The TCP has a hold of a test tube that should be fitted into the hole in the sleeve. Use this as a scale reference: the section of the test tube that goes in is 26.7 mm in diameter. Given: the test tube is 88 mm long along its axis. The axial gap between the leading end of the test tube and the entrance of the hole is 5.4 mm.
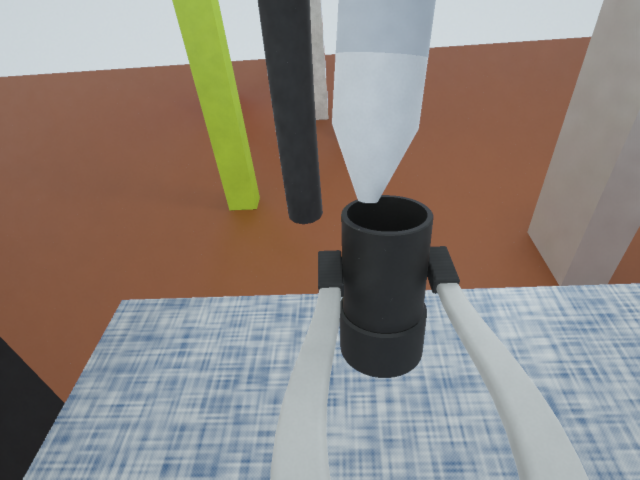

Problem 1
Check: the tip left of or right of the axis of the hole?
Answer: left
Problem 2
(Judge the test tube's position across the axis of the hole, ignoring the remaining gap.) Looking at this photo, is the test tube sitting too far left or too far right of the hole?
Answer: It's sitting too far left.
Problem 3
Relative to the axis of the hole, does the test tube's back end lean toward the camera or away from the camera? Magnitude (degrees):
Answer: away, 9°
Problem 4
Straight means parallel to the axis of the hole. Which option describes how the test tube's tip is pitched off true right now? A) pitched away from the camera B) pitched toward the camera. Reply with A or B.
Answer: B
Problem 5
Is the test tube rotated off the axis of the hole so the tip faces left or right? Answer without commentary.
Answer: left
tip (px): (367, 200)
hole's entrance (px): (386, 212)
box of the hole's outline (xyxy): [347, 196, 427, 231]
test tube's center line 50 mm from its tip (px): (383, 31)
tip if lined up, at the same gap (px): (387, 198)
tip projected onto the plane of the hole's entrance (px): (367, 214)
